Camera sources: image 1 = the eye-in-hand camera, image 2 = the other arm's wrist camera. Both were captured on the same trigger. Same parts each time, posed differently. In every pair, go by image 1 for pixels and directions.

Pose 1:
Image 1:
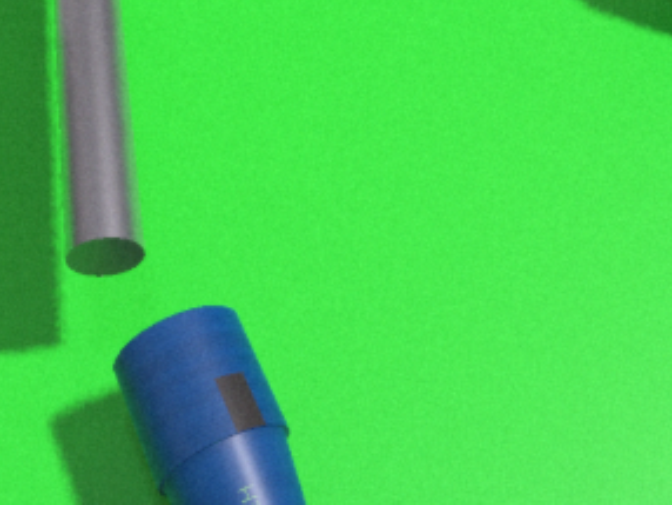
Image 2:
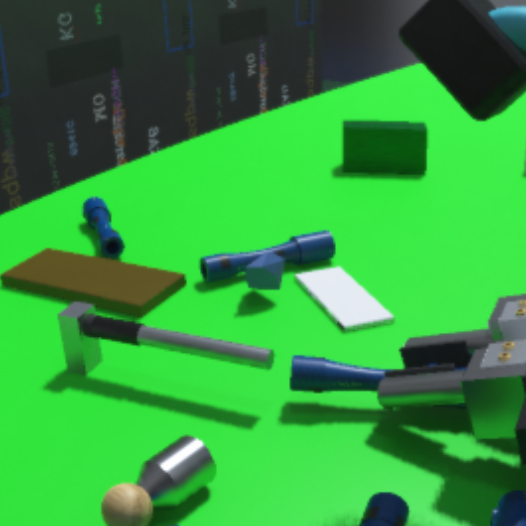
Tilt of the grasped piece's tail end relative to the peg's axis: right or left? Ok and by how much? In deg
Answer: Right, 16 deg

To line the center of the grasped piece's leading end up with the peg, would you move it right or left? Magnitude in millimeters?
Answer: Left, 6.3 mm

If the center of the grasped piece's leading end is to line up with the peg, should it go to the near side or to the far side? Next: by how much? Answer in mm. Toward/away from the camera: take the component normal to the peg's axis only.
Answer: Near side, 7.2 mm

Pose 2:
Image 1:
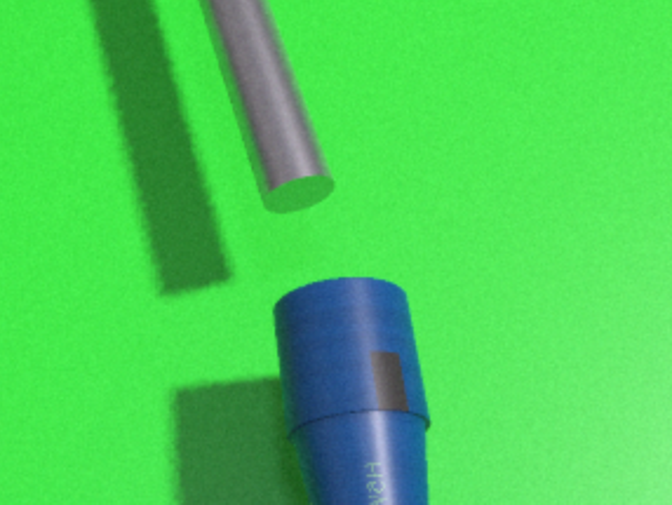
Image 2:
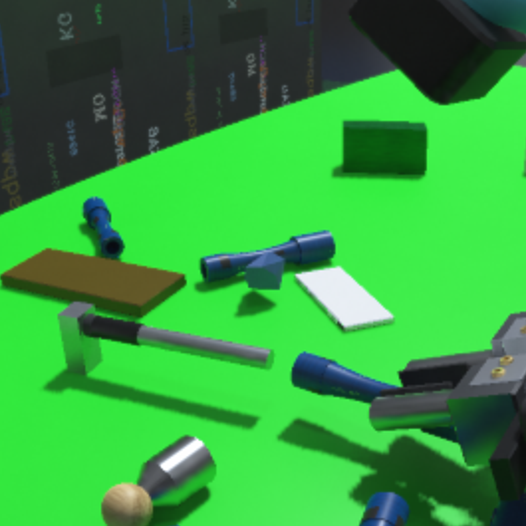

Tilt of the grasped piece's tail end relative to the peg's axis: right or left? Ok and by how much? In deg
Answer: Left, 10 deg

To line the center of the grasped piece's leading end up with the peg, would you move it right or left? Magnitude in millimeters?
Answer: Left, 0.3 mm

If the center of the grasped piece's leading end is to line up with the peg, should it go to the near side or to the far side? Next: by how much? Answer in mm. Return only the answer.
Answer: Near side, 2.0 mm

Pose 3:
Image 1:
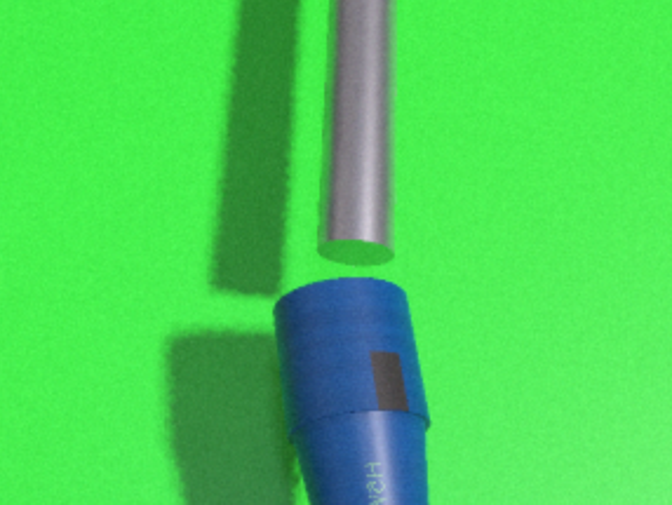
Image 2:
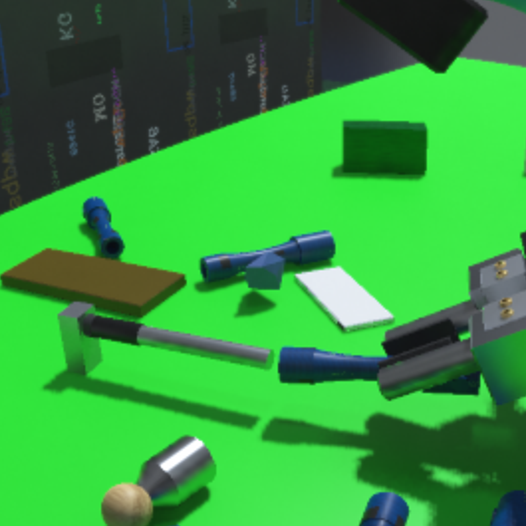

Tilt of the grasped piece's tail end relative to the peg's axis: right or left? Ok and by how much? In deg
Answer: Right, 10 deg

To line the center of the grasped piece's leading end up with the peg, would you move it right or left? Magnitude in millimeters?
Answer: Right, 1.5 mm

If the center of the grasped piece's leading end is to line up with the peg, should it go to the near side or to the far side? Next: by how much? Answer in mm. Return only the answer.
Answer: Near side, 0.1 mm

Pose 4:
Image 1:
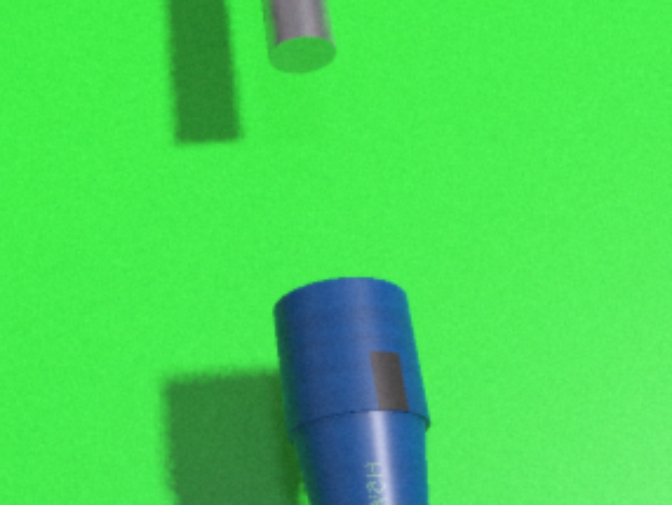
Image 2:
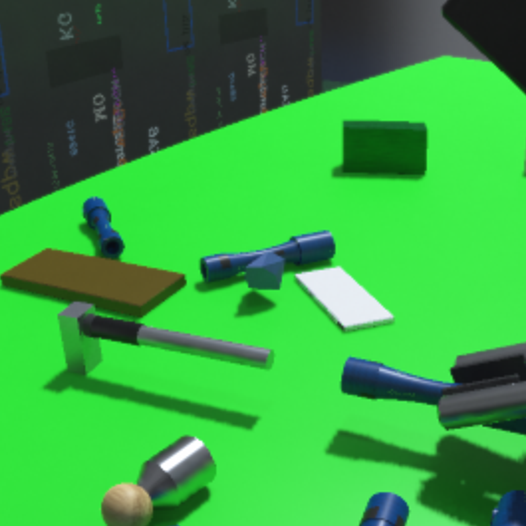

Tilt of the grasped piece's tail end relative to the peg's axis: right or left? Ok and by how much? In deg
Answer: 0 deg

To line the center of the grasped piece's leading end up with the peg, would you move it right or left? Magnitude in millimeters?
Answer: 0.0 mm

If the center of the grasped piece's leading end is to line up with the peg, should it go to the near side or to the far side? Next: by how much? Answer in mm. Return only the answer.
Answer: 0.0 mm

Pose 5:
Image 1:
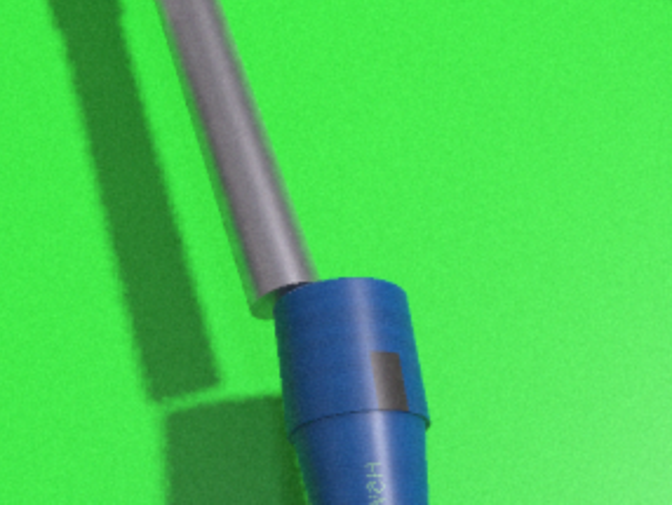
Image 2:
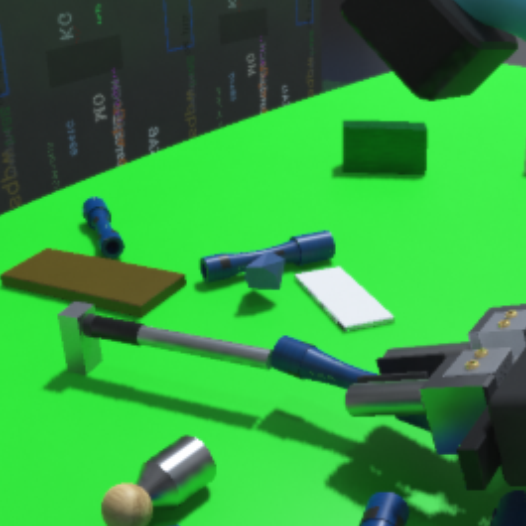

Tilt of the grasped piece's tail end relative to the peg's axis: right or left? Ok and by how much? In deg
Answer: Left, 11 deg

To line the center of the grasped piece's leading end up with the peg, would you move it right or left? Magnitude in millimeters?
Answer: Left, 5.0 mm

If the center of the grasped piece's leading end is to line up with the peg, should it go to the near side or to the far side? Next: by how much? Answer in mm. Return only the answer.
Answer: Far side, 0.4 mm

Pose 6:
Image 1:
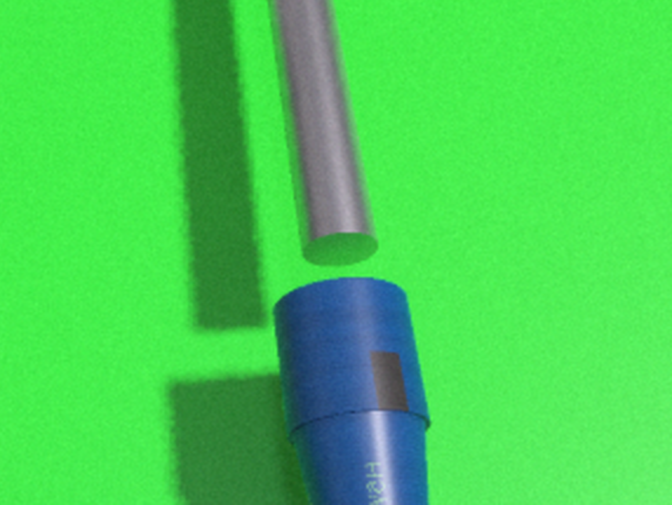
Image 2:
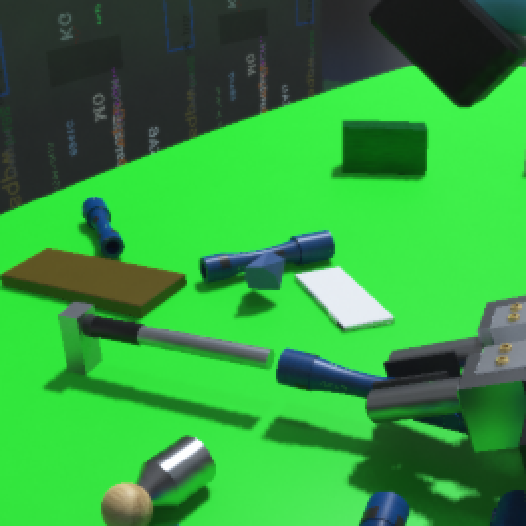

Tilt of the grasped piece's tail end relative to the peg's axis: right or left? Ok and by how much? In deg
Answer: 0 deg

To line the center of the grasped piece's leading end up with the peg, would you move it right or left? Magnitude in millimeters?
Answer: Right, 0.9 mm

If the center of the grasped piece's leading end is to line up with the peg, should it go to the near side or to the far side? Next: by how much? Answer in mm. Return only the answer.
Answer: Near side, 1.0 mm
